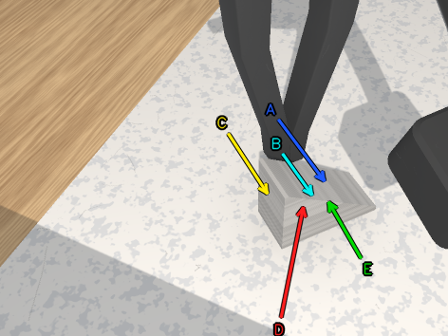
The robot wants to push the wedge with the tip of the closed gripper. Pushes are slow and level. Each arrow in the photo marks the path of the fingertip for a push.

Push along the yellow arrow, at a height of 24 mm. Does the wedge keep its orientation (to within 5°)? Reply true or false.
false
